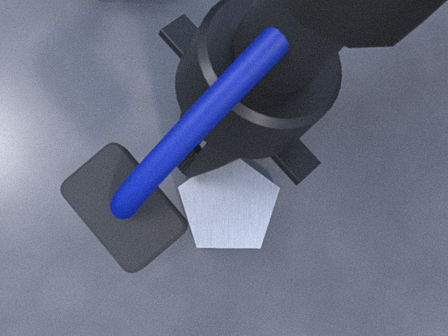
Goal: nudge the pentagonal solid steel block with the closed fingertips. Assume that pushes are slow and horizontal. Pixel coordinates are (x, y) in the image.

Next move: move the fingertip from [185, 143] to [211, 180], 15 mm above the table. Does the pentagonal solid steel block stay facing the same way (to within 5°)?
Yes
